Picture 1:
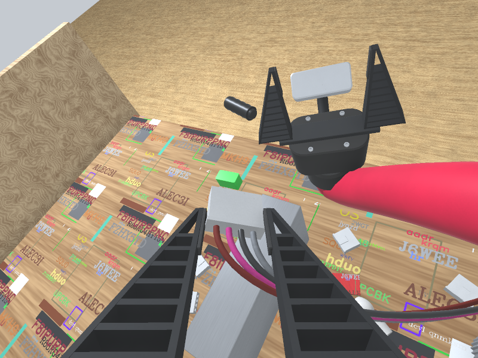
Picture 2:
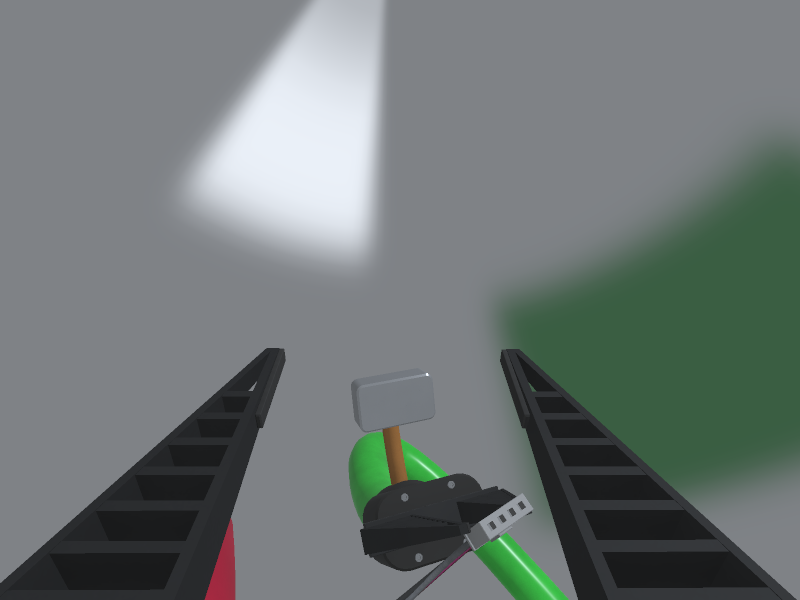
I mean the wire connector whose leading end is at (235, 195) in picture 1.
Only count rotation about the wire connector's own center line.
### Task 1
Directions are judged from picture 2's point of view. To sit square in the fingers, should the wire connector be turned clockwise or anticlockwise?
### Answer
Clockwise

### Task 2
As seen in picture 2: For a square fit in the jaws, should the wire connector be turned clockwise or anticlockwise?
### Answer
Clockwise

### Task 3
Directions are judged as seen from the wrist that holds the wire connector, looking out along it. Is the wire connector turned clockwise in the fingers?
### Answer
Yes
